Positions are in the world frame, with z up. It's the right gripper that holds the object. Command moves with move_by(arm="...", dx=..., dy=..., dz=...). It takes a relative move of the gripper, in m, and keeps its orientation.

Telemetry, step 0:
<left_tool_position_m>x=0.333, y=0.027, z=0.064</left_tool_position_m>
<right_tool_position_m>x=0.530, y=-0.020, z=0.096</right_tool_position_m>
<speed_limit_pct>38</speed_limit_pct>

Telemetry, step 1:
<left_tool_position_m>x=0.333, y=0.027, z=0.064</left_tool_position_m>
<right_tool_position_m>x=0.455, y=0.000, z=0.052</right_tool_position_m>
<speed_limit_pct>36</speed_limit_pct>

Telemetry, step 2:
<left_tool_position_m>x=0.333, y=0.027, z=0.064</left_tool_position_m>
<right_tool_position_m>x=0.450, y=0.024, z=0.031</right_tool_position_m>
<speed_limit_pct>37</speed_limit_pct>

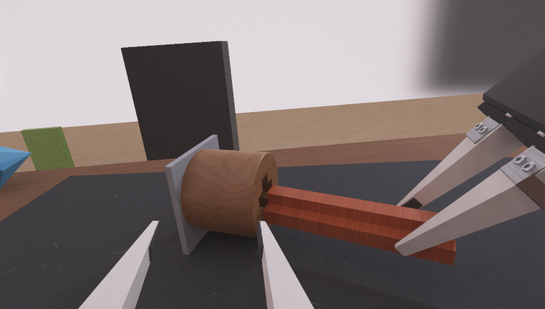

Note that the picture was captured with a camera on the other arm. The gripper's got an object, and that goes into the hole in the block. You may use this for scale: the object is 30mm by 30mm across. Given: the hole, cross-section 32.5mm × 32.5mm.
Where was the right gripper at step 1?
x=0.455, y=0.000, z=0.052

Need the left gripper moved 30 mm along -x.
move_by(arm="left", dx=-0.030, dy=0.000, dz=0.000)
